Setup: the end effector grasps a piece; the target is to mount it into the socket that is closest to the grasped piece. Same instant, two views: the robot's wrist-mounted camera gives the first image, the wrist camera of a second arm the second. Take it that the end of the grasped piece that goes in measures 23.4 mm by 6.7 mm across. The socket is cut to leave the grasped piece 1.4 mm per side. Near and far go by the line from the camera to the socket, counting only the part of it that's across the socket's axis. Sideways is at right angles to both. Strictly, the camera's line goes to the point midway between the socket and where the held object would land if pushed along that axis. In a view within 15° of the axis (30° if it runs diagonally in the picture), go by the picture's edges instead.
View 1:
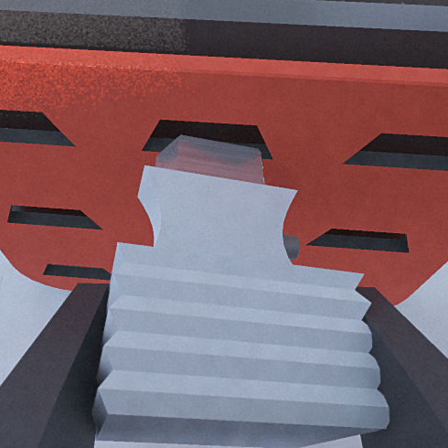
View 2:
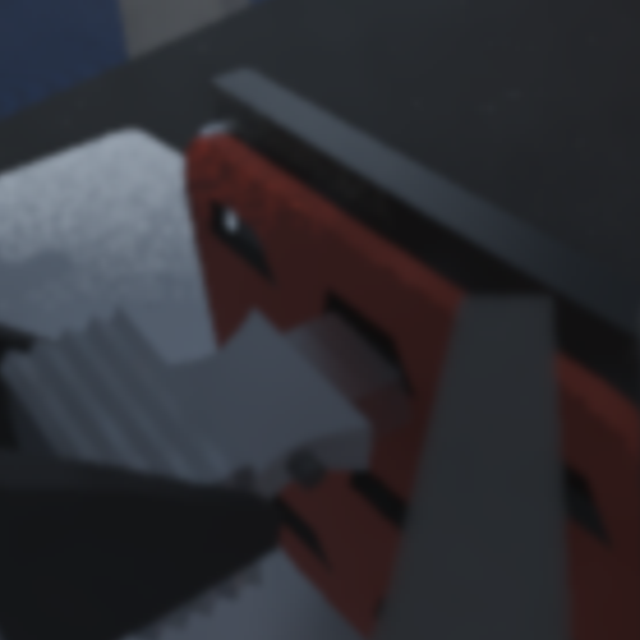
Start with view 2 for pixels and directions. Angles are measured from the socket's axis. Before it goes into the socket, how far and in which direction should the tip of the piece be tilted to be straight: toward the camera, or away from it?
4° toward the camera
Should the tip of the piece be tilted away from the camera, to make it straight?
No
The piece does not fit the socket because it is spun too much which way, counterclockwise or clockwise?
clockwise
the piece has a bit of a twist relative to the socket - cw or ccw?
cw
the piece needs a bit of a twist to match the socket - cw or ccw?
ccw
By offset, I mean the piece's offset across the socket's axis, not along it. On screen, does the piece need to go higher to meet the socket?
Yes
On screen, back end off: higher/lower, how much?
Lower, 2°
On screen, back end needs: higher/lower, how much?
Higher, 2°
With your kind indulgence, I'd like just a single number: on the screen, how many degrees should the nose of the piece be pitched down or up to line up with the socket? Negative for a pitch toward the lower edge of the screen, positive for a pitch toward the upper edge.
-2°
